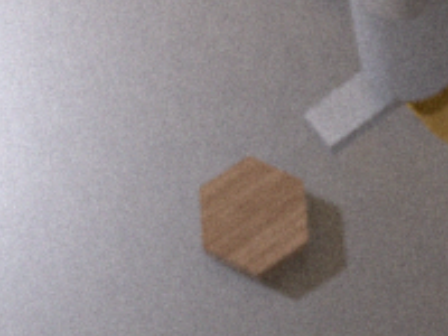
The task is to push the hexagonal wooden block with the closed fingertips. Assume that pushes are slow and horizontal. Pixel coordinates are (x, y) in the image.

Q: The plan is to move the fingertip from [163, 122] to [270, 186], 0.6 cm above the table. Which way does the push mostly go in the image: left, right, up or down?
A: right

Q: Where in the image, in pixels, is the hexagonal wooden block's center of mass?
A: [254, 218]

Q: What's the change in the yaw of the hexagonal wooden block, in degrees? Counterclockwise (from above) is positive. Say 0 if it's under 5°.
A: -21
